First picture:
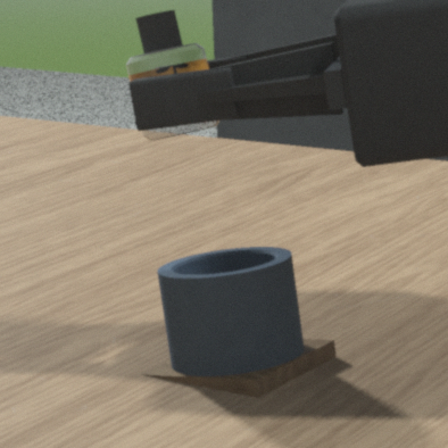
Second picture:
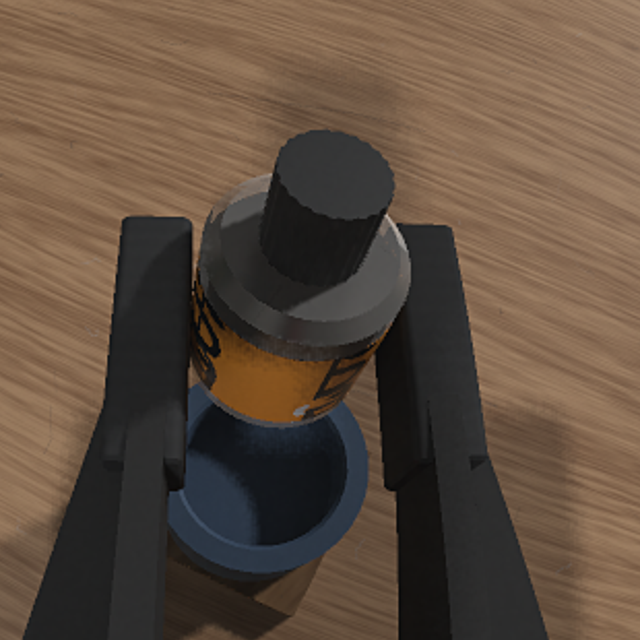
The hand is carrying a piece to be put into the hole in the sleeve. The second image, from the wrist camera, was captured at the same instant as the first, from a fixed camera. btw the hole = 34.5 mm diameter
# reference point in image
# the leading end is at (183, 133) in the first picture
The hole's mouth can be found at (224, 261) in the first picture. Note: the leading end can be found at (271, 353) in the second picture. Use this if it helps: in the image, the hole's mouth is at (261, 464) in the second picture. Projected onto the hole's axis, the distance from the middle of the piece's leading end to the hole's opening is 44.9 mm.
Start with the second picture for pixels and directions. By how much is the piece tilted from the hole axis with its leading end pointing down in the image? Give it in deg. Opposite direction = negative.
6

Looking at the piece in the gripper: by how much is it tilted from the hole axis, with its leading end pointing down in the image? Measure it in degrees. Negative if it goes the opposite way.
6

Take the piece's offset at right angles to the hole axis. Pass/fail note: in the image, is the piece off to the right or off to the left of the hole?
Off to the left

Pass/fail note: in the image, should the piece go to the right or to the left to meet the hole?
To the right

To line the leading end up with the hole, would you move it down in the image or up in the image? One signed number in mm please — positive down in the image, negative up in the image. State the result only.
7.2

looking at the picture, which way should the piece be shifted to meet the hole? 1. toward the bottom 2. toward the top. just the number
1

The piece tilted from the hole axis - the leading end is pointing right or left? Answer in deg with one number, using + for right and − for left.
-5

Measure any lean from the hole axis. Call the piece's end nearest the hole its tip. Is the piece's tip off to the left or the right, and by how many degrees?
The left, 5°
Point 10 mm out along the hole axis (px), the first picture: (220, 233)
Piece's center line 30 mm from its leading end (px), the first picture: (162, 44)
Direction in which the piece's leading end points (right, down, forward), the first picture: [0.21, 0.97, 0.14]
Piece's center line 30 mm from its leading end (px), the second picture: (316, 230)
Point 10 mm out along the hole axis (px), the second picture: (266, 453)
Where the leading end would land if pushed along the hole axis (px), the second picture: (250, 432)
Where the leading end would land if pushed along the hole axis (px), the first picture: (202, 265)
